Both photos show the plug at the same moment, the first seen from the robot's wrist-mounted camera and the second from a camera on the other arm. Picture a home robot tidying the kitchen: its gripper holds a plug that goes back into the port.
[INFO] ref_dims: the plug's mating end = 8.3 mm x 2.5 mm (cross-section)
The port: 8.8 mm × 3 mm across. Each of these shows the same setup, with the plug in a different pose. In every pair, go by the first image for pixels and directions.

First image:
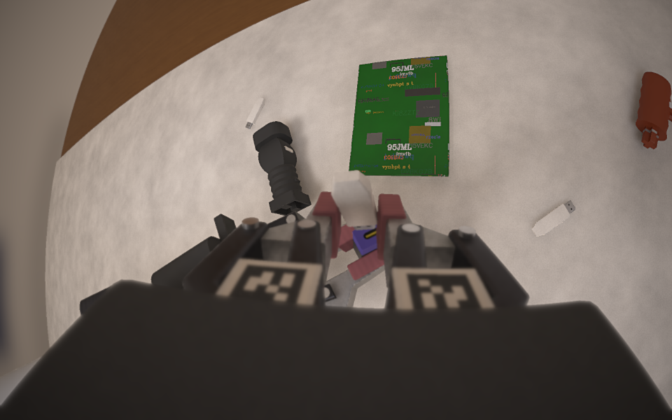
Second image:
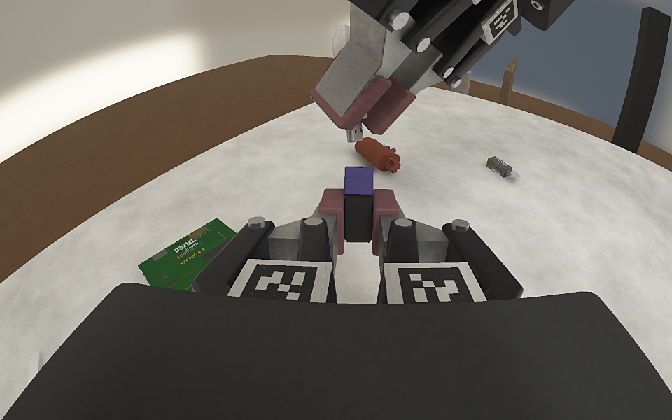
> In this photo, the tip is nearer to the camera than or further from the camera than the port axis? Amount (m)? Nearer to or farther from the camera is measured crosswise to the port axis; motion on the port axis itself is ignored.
0.0009 m nearer
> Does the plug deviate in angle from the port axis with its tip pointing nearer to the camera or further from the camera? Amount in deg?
0.1 degrees further
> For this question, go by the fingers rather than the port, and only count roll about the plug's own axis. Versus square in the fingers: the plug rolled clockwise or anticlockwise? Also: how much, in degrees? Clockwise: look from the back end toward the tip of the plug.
3.4 degrees anticlockwise
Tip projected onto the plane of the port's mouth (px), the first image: (364, 234)

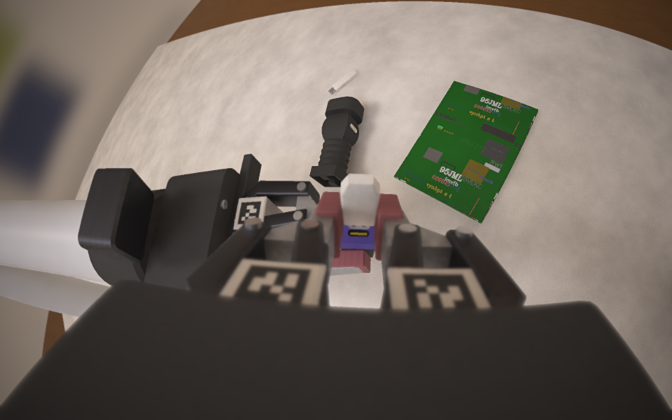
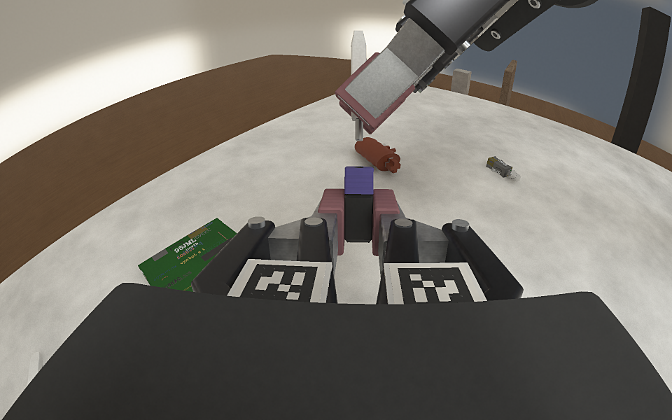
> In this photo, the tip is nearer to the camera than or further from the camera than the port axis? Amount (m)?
0.0000 m
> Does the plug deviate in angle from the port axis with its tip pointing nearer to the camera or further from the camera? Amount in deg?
0.0 degrees
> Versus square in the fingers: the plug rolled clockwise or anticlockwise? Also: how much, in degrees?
0.0 degrees
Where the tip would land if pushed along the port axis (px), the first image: (358, 233)
